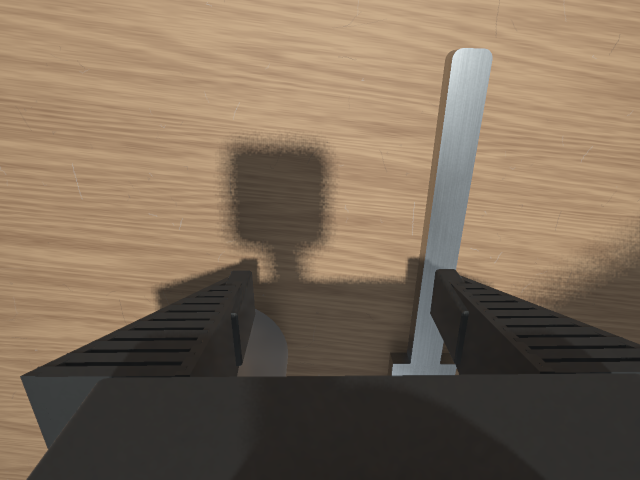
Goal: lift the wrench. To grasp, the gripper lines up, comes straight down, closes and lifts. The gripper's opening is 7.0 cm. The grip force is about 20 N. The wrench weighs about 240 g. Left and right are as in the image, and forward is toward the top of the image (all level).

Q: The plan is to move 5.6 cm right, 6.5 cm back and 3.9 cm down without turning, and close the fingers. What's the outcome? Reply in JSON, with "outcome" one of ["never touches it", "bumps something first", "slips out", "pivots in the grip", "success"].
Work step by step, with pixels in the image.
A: Open fingertips: (373, 358) and (500, 357)
Their height above the table: 0.4 cm
Way in: clear.
The fingers overlap it by 0.6 cm from their tips.
Width at the pads: 3.4 cm
Once gripped, the pads press on it head-on.
Weight: about 240 g
Center of mass: (434, 278), 5.1 cm horizontally from the middle of where it's gripped
The pads can hold that.
Answer: {"outcome": "success"}

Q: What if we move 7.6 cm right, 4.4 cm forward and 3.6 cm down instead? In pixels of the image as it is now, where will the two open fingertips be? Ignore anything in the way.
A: (434, 162) and (594, 161)
